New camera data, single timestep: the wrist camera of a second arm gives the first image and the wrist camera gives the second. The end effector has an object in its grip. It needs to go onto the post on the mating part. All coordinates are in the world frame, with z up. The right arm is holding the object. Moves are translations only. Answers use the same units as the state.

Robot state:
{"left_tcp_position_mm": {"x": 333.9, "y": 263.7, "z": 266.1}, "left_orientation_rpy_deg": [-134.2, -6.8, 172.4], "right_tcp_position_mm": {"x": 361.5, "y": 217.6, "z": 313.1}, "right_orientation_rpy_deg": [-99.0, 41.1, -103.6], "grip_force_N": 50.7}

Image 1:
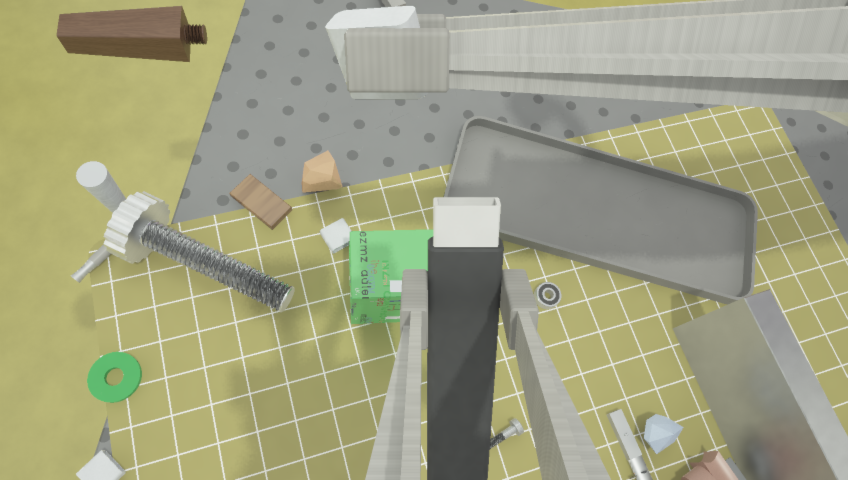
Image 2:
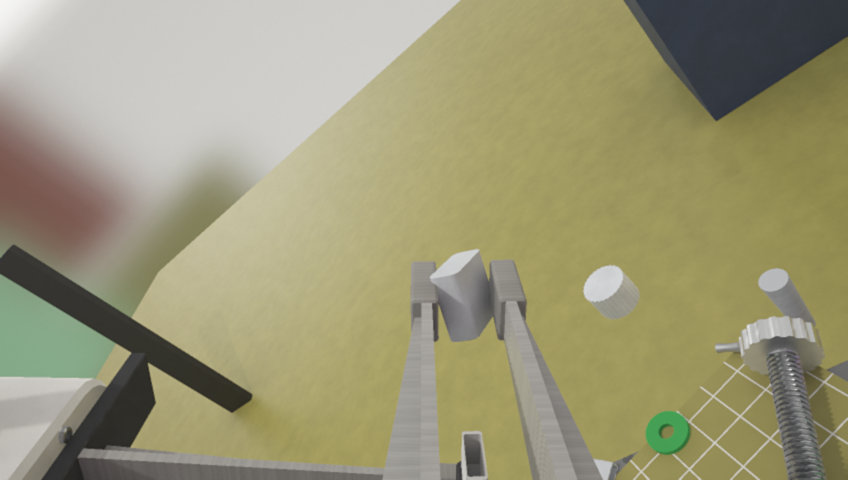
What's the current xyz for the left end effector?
{"x": 333.9, "y": 263.7, "z": 266.1}
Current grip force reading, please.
50.7 N
